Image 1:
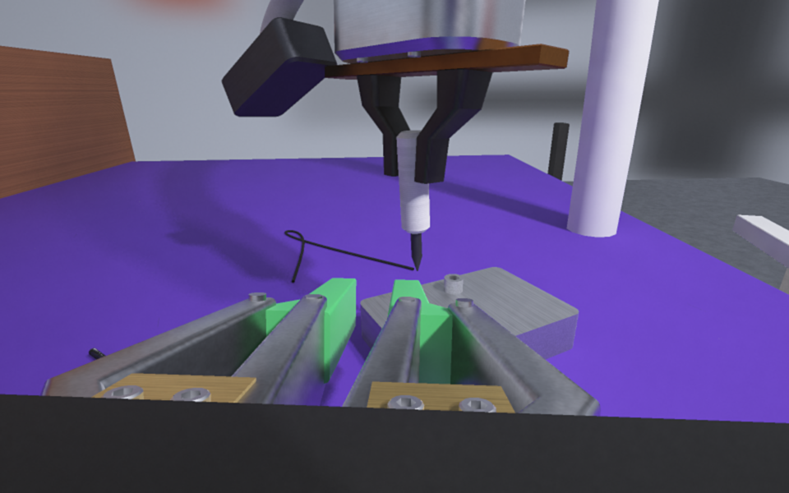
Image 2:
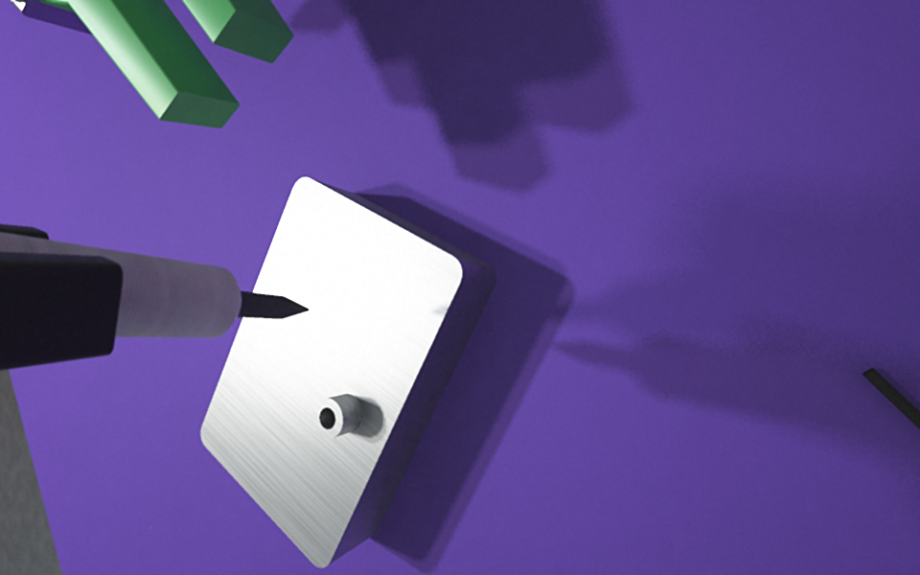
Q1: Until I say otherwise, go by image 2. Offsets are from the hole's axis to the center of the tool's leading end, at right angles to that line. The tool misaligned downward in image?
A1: No
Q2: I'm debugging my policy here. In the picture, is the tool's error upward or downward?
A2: Upward
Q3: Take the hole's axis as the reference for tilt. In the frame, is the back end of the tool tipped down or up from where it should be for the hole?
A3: up
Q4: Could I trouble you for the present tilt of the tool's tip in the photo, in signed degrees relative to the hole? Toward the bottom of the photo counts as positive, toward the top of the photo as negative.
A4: +3°
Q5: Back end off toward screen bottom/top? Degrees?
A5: Toward screen top, 3°
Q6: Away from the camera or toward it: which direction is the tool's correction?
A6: Away from the camera.
